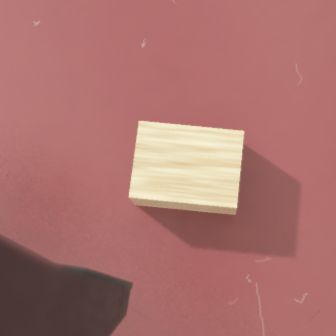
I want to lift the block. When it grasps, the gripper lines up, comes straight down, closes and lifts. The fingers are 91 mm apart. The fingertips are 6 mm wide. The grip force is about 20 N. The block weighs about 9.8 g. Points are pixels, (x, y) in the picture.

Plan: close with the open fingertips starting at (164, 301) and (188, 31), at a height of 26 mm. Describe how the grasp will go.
The fingers miss it, and close on air.
